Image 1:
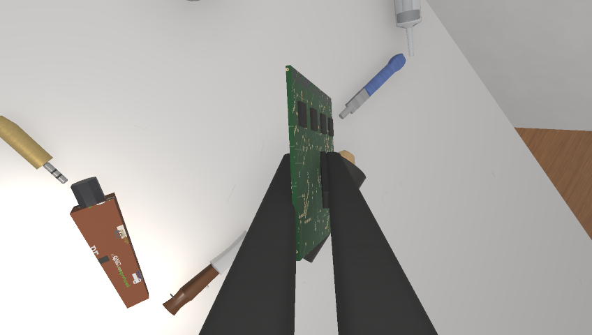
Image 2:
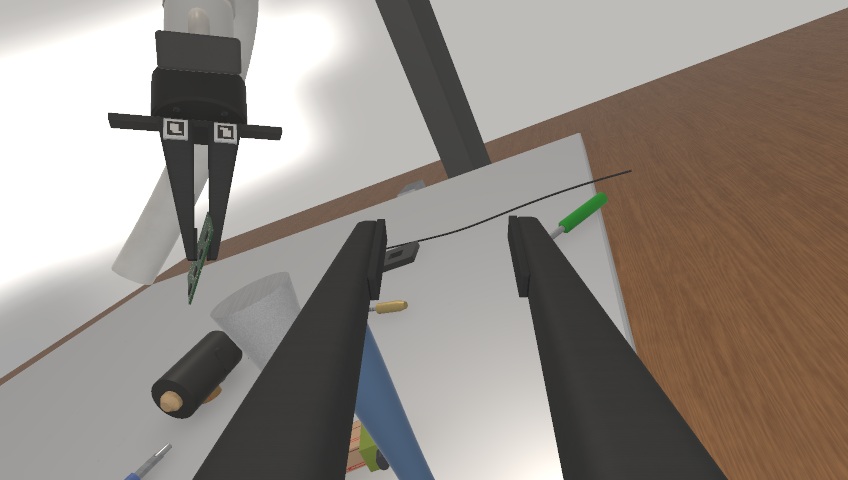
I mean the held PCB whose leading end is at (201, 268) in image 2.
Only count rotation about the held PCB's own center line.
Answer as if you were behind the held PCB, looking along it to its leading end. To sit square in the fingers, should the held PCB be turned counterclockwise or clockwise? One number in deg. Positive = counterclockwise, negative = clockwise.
-15.4
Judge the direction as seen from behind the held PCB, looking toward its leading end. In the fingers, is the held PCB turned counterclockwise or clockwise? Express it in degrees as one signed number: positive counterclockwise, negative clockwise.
+15.4
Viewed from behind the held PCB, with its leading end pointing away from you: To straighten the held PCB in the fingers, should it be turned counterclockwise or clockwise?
Clockwise
